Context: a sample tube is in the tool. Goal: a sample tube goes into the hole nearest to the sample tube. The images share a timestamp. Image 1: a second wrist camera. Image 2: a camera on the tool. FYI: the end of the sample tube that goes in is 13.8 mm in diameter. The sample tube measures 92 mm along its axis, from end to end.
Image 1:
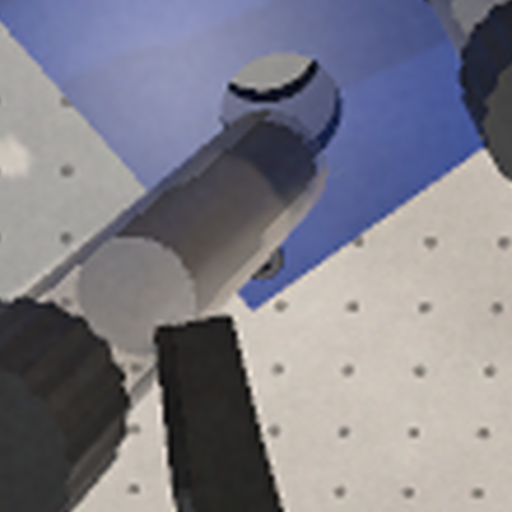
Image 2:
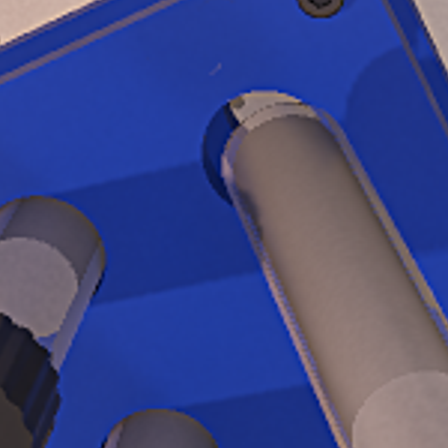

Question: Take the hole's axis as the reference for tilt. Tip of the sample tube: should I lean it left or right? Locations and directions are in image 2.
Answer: Right.
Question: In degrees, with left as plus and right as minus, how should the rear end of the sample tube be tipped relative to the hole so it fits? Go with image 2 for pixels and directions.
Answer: +19.6°
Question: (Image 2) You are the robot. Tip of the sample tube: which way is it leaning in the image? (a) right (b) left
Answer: b
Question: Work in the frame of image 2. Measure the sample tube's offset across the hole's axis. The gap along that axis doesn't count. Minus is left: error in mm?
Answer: 1.8 mm
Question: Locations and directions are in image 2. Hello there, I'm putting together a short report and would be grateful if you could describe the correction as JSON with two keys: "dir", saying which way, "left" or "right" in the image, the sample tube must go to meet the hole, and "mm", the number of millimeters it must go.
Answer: {"dir": "left", "mm": 1.8}
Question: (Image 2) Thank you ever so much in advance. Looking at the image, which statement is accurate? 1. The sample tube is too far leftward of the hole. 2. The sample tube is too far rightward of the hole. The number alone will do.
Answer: 2
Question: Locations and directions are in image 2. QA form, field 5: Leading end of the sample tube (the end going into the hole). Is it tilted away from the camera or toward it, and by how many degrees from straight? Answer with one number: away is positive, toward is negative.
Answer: -6.5°
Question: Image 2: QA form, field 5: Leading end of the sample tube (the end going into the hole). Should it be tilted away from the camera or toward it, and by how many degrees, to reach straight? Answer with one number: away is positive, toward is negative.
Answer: 6.5°
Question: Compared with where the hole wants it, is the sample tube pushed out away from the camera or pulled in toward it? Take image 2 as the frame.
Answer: Pulled in
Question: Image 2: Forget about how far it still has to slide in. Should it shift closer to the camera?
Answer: No
